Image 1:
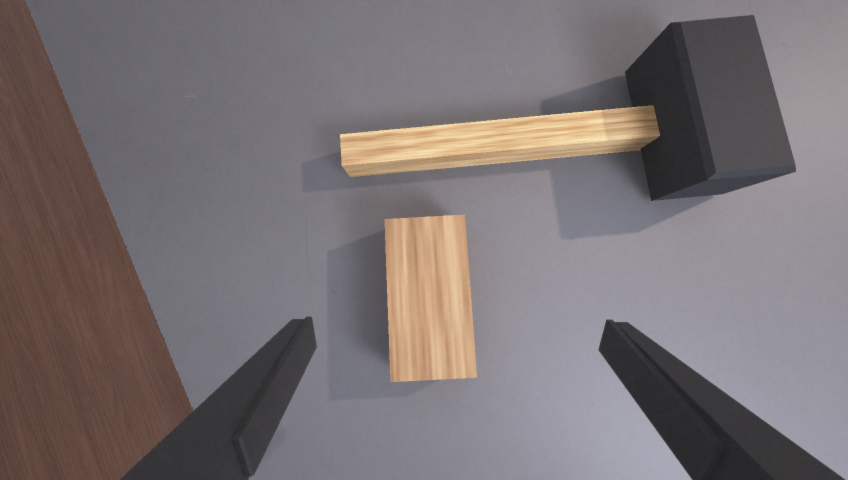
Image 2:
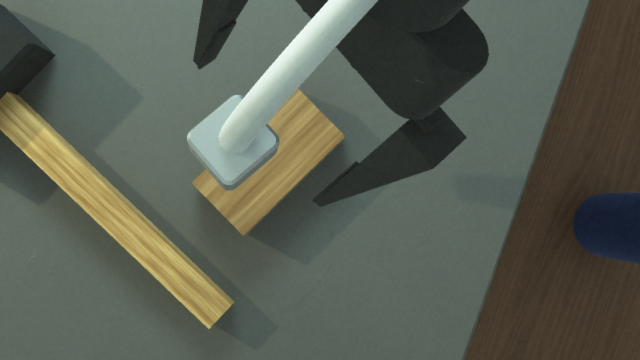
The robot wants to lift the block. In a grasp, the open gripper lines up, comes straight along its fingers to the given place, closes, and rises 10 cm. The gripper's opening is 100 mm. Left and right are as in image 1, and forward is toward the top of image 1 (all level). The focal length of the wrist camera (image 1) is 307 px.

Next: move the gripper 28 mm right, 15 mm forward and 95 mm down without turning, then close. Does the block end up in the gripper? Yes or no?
No

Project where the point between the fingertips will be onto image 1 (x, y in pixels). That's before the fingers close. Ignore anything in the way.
(485, 286)

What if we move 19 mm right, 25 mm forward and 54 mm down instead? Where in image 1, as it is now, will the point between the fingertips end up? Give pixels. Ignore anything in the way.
(482, 268)

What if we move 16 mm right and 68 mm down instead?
(473, 313)

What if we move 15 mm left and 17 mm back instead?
(413, 385)

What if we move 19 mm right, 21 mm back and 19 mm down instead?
(500, 379)
